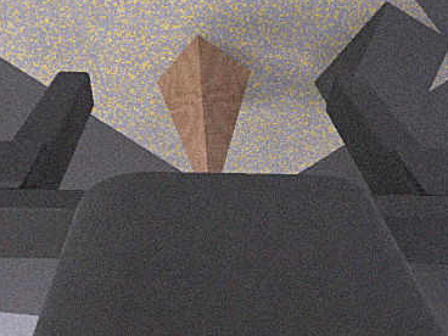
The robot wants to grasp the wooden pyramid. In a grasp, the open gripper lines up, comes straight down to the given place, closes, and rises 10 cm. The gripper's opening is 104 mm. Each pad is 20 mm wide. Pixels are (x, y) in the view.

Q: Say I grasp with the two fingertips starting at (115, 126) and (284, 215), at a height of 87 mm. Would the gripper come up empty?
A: No
